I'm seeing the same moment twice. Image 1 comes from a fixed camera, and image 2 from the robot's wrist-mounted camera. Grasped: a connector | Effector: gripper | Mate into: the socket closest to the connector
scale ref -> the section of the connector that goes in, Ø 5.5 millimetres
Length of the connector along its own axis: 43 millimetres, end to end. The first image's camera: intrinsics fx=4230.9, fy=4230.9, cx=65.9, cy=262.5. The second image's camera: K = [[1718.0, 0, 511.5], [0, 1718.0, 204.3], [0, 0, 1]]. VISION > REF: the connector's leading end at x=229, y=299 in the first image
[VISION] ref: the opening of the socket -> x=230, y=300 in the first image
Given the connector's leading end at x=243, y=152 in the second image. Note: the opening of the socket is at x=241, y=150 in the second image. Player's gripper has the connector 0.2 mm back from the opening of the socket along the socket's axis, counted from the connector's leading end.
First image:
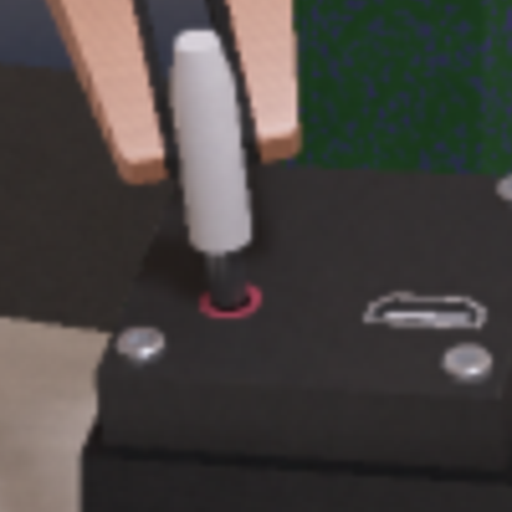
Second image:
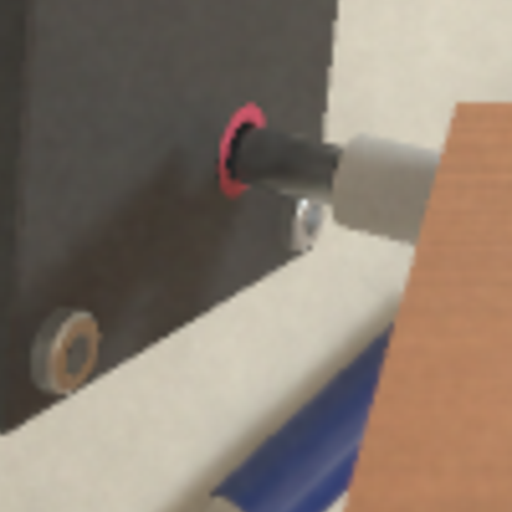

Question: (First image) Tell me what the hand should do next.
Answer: It's lined up and straight, so guide it straight in.
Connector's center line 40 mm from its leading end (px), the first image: x=198, y=57
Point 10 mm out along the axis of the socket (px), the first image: x=223, y=241
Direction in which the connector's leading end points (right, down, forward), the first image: [0.12, 0.82, 0.56]
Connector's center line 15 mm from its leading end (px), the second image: x=393, y=190
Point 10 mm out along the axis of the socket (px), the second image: x=340, y=175
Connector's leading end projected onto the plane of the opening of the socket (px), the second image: x=241, y=152
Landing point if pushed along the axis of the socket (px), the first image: x=229, y=300
